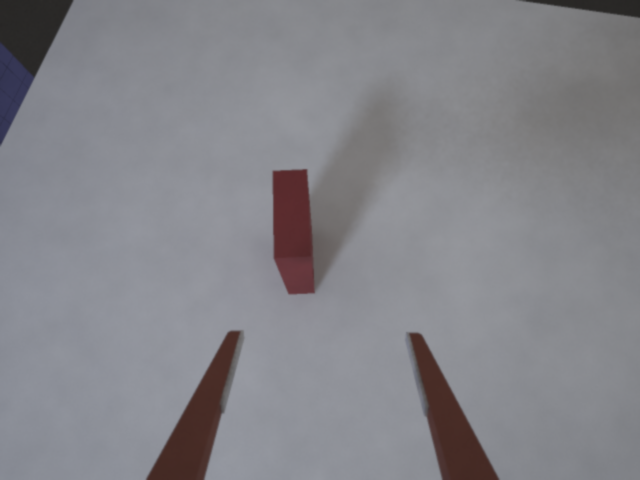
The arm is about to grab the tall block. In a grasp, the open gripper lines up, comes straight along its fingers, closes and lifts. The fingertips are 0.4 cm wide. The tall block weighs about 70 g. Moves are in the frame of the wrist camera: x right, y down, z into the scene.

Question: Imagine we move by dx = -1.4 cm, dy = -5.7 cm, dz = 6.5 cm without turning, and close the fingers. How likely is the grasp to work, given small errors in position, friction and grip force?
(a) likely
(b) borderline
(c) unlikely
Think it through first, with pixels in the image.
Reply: Open fingertips: [239, 204] and [355, 205]
Their height above the table: 7.3 cm
Way in: clear.
The fingers overlap it by 2.7 cm from their tips.
Width at the pads: 1.8 cm
Once gripped, the pads press on it head-on.
Weight: about 70 g
Center of mass: [296, 240]
The pads can hold that.
Answer: a

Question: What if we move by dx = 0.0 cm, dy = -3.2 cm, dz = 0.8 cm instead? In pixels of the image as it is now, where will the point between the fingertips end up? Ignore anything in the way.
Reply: [324, 252]

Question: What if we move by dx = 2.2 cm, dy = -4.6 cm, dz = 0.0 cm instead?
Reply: [379, 219]

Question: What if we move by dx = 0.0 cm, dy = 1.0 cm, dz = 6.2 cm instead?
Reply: [323, 326]

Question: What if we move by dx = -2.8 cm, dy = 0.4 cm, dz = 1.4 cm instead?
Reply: [259, 338]

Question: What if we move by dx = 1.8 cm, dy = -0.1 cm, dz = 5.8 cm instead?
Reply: [356, 309]

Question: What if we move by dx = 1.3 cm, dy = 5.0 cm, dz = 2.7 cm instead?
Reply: [352, 431]

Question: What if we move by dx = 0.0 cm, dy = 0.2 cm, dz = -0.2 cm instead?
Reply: [324, 341]
